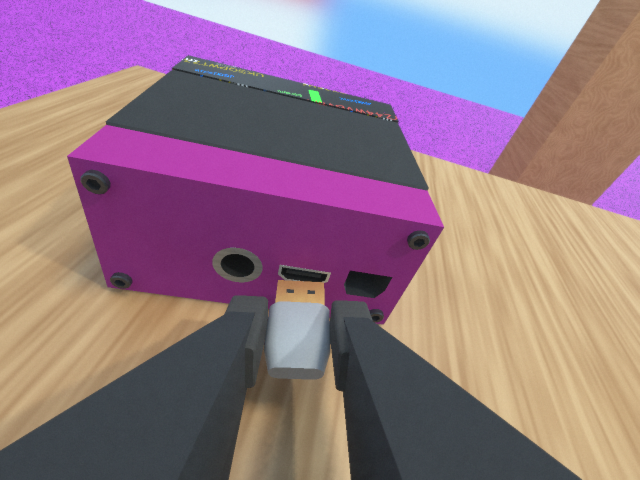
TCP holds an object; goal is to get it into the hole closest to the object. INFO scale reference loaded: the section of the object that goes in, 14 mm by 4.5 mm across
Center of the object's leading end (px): [300, 285]
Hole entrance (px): [303, 275]
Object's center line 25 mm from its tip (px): [296, 361]
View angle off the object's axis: 49°
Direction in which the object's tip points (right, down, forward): [0.00, -0.66, 0.75]
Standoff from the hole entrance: 3.9 mm
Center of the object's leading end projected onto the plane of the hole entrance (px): [301, 276]
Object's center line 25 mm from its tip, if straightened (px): [296, 361]
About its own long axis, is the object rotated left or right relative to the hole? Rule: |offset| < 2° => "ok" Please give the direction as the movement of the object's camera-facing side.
Left
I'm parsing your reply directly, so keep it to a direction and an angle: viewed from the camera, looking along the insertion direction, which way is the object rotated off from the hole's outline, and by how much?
counterclockwise 8°
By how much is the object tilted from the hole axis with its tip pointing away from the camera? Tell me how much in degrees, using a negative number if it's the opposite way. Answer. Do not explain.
0
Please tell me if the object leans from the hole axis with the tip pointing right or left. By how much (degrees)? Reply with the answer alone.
0°
